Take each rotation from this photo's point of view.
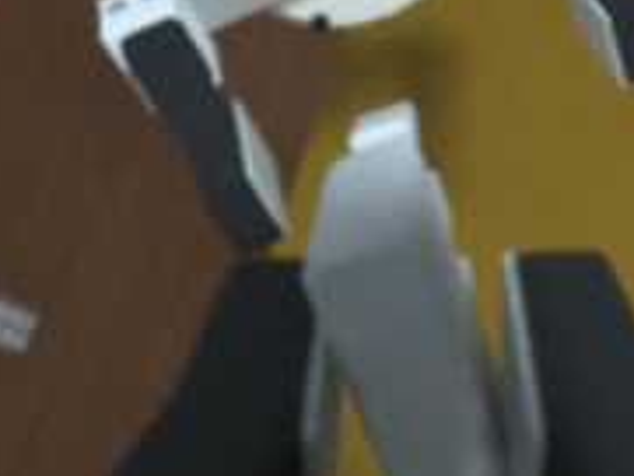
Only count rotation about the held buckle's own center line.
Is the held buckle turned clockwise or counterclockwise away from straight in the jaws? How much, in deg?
counterclockwise, 18°

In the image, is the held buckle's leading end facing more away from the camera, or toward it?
away

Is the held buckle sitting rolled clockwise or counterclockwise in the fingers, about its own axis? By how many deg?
counterclockwise, 18°
